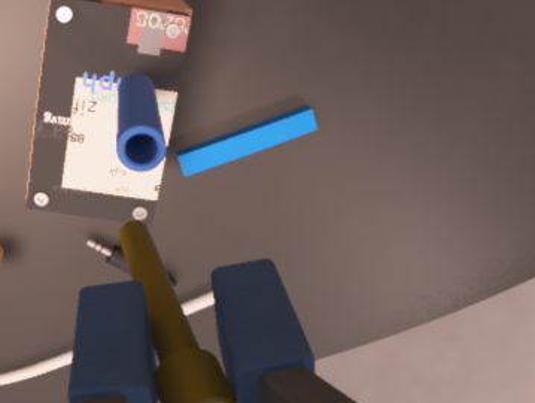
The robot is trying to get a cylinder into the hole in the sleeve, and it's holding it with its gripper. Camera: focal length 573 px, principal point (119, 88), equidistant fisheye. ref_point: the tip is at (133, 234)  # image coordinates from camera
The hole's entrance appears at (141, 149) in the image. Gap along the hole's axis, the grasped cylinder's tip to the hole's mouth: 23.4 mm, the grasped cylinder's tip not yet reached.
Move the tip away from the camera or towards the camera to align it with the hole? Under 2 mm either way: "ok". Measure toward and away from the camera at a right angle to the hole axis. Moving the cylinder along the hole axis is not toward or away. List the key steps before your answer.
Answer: Tip at (133, 234), hole at (141, 149)
Gap along the axis ≈ 23.4 mm
Pushed straight in, it lands at (132, 190)
Its miss has a component of 39.8 px away from the camera
Scale that way ≈ 3.58 px/mm
Offset = 39.8 / 3.58 = 11.1 mm
Final answer: towards
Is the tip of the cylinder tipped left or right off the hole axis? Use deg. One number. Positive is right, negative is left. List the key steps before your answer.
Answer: Tip at (133, 234)
50 mm back along its center line: (191, 386)
If it were straight, that would be at (139, 395)
The difference has a component of 52.4 px right
At about 6.75 px/mm, that's 52.4 / 6.75 = 7.8 mm
Its tail end leans asin(7.8 / 50) = 9° that way, so its tip points left
Final answer: -9
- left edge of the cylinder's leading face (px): (118, 236)
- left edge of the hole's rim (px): (124, 150)
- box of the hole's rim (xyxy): [124, 133, 158, 164]
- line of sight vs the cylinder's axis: 30°
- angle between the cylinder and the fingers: 9°
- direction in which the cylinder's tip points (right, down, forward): [-0.15, -0.24, 0.96]
